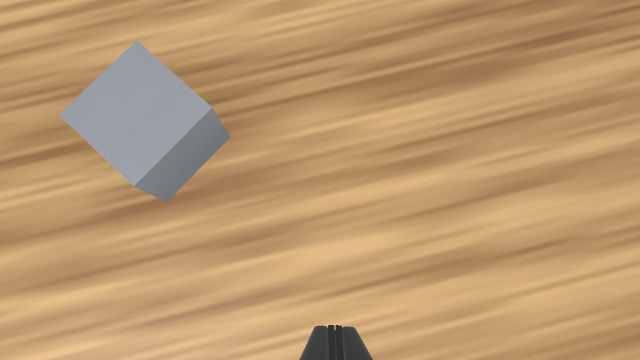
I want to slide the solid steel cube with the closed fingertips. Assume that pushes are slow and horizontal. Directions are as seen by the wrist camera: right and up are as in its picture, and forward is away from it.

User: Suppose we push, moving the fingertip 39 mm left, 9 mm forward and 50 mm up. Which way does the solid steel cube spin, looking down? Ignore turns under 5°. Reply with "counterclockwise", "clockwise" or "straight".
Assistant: counterclockwise
